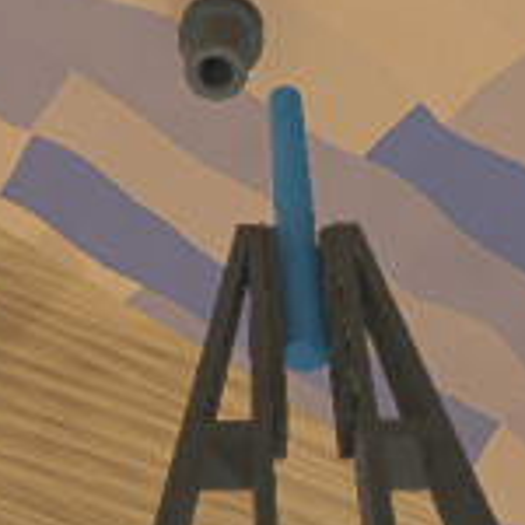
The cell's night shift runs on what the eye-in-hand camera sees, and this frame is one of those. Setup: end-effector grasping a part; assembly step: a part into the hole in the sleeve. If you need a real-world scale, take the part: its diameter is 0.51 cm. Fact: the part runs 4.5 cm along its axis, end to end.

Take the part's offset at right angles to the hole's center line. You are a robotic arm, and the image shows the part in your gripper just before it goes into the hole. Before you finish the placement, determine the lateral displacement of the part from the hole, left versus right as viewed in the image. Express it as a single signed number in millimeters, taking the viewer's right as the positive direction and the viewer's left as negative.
+10.7 mm
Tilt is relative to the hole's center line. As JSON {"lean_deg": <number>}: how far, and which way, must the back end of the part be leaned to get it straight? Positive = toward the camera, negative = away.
{"lean_deg": 6}
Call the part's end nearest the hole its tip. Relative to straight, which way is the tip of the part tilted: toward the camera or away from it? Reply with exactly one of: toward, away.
toward
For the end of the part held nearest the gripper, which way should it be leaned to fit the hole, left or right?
left
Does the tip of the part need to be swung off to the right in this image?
Yes.
